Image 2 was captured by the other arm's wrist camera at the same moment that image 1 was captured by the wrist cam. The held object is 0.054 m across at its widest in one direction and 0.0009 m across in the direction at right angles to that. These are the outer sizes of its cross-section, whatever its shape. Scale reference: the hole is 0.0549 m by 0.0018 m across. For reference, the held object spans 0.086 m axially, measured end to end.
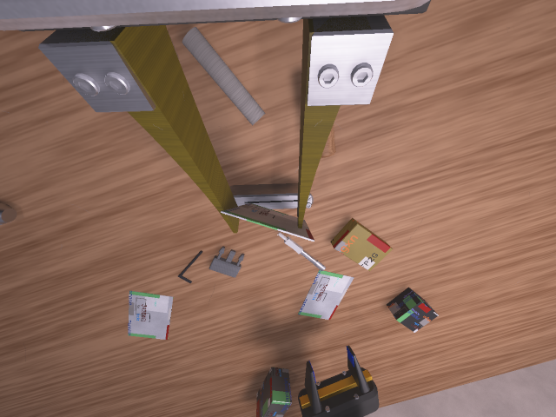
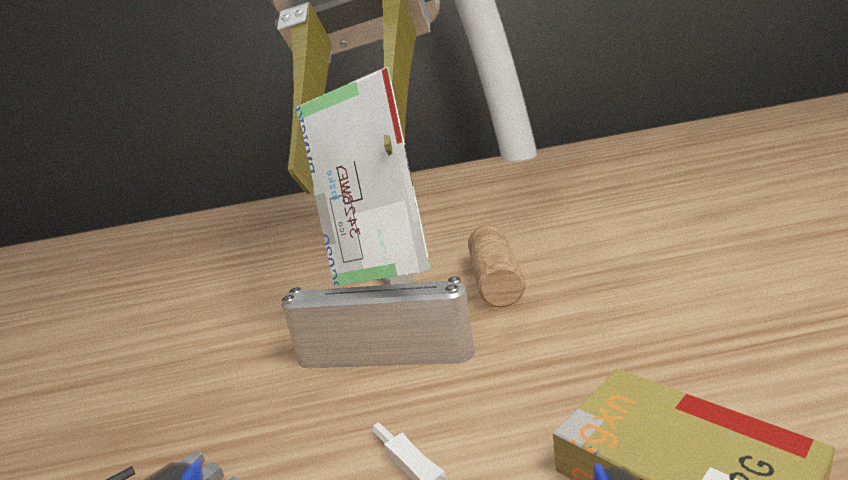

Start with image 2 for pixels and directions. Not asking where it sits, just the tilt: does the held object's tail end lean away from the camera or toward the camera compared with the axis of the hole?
Away
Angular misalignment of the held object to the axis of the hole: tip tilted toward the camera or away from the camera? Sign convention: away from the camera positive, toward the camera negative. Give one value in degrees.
-20
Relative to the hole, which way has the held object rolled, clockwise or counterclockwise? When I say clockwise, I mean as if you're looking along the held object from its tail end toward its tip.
Clockwise
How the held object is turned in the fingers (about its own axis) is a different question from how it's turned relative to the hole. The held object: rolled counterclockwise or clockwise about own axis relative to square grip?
Clockwise
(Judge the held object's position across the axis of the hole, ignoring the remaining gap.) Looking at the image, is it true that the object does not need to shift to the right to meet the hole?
Yes
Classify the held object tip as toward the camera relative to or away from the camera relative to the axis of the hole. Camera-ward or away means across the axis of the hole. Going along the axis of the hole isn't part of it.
Toward
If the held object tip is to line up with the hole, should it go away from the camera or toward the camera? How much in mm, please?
Away, 7.8 mm
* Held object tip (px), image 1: [277, 211]
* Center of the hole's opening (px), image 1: [272, 201]
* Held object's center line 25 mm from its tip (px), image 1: [275, 214]
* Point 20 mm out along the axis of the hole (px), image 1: [273, 209]
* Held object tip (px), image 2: [379, 278]
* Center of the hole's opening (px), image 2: [379, 290]
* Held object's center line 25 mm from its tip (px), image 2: [367, 223]
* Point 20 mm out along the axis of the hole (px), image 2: [370, 251]
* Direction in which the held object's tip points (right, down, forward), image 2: [0.21, 0.98, 0.03]
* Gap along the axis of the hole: 9.2 mm
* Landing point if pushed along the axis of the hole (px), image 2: [383, 297]
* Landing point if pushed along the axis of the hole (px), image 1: [276, 208]
